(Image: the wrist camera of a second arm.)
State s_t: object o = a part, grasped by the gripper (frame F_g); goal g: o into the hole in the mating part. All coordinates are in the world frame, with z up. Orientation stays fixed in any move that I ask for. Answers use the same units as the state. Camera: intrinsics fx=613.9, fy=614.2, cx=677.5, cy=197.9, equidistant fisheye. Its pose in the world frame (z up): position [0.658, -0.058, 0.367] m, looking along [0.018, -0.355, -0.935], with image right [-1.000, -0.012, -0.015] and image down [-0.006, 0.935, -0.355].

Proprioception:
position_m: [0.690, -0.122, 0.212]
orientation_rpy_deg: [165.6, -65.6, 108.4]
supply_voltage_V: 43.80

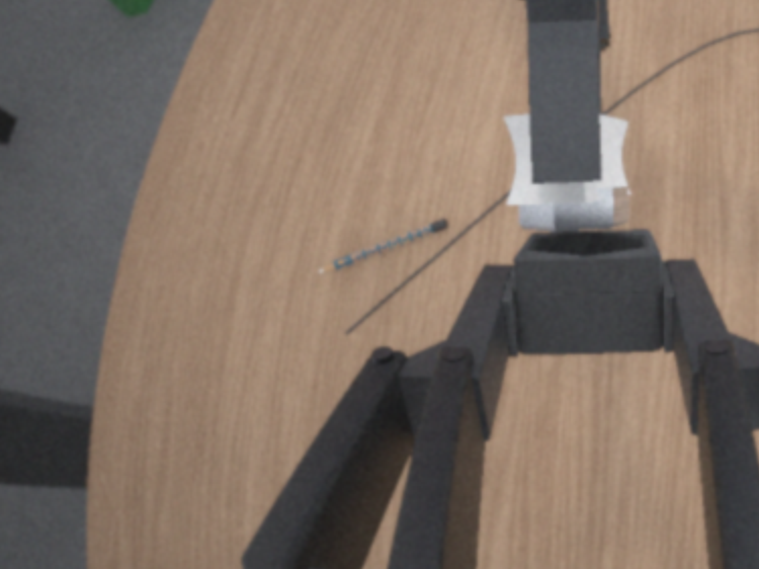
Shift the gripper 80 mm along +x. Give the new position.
[0.770, -0.122, 0.212]
